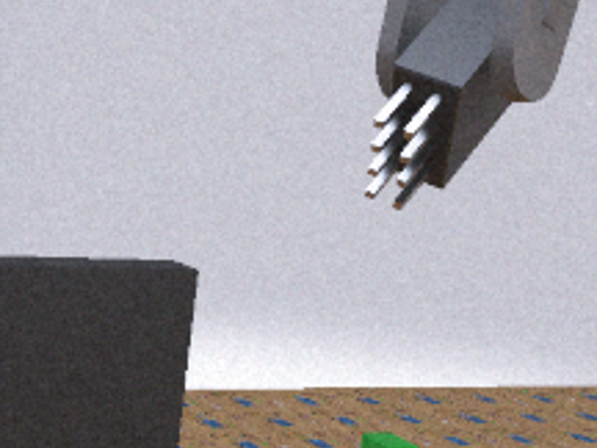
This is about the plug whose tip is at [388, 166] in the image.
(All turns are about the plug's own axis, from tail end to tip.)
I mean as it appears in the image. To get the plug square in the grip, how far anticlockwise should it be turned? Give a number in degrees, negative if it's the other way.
24
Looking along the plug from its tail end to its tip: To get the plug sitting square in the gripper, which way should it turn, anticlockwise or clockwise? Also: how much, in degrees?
24 deg clockwise
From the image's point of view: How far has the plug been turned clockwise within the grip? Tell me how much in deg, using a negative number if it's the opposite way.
24
